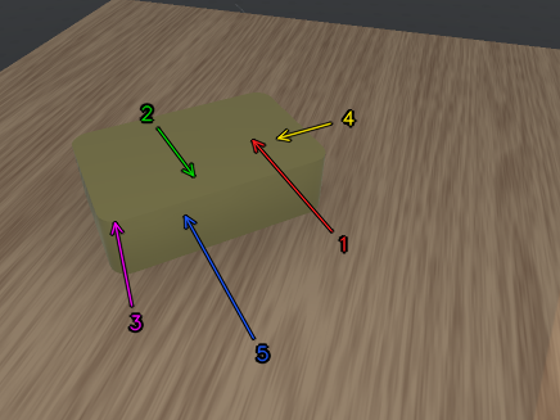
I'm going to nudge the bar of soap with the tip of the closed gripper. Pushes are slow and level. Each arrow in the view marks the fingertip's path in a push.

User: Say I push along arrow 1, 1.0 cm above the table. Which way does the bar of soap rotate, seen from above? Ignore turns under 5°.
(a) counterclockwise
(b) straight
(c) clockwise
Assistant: a
